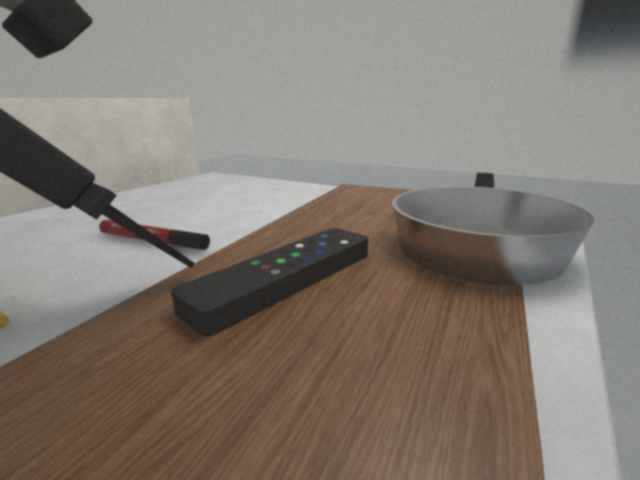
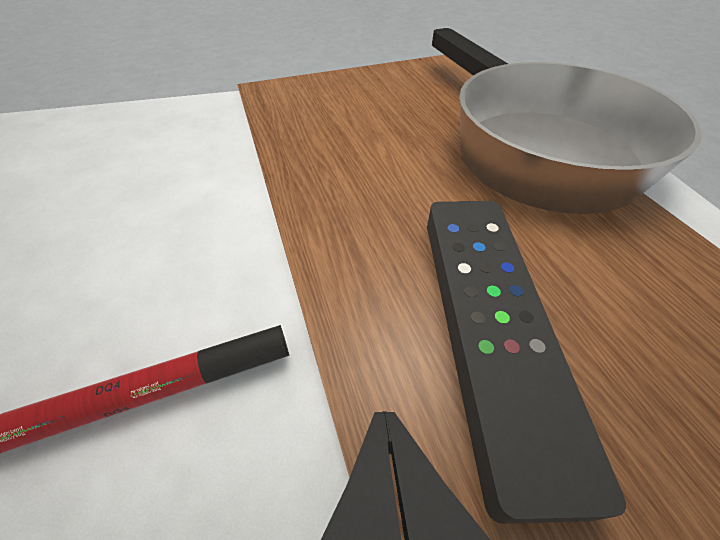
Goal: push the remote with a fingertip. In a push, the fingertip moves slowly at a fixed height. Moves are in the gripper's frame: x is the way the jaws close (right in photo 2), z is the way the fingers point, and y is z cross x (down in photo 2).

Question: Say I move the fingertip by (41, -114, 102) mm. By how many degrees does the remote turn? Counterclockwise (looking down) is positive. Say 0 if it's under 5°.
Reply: 0
